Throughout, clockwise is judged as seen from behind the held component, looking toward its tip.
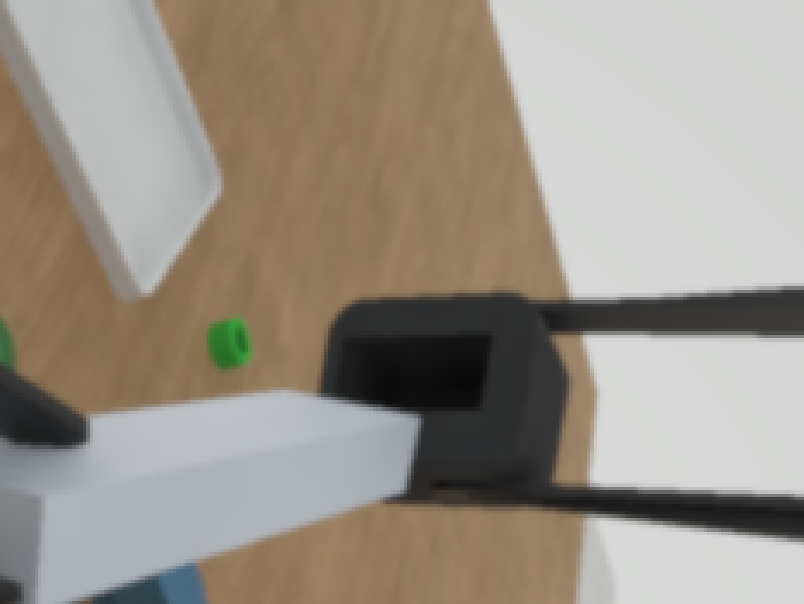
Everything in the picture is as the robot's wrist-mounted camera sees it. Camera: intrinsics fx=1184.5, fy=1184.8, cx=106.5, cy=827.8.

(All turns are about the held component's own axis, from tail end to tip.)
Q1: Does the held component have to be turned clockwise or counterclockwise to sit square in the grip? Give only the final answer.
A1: counterclockwise

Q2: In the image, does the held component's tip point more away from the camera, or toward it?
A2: away
